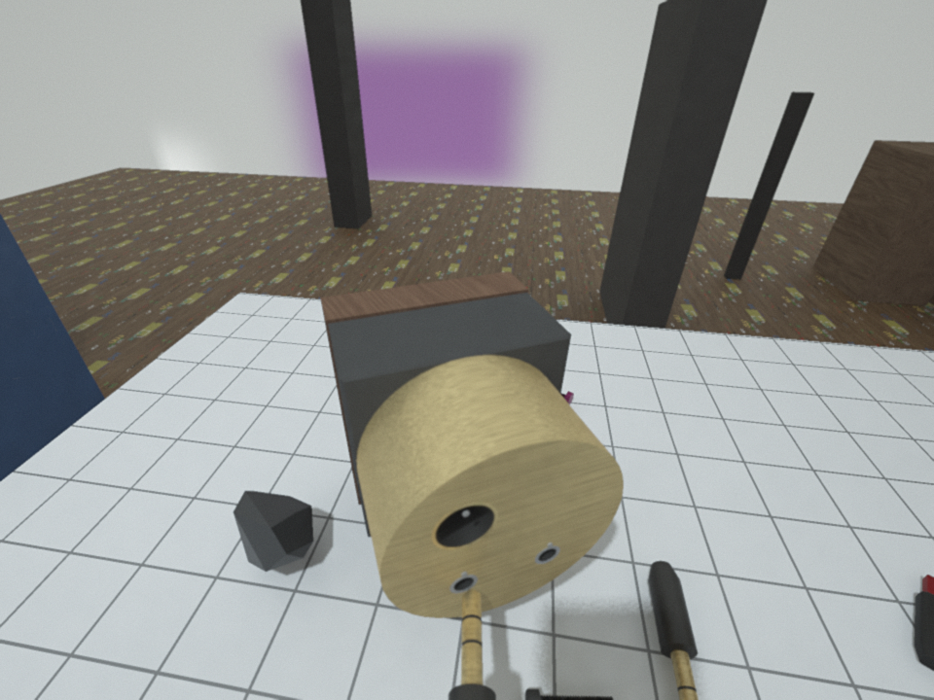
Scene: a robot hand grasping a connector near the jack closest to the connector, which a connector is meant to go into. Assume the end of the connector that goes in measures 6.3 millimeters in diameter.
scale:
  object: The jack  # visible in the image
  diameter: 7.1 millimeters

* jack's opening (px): x=463, y=584
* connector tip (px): x=471, y=593
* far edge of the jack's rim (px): x=465, y=588
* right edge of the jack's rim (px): x=473, y=579
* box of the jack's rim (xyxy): [453, 577, 473, 590]
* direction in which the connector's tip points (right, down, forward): [0.02, -0.46, 0.89]
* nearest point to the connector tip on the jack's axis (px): x=465, y=589
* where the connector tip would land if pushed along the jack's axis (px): x=469, y=588
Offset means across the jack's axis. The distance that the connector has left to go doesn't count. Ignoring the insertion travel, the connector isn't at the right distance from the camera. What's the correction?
Bring it closer to the camera.
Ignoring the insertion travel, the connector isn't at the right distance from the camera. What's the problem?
It's too far from the camera.
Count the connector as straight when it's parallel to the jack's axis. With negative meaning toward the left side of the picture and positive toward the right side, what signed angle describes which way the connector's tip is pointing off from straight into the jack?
+19°
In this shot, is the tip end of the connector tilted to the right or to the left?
It's tilted to the right.
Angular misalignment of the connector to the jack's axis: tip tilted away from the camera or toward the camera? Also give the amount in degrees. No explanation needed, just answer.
away, 11°
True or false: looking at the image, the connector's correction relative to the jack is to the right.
False
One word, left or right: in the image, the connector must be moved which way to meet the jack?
left
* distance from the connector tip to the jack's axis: 4 mm
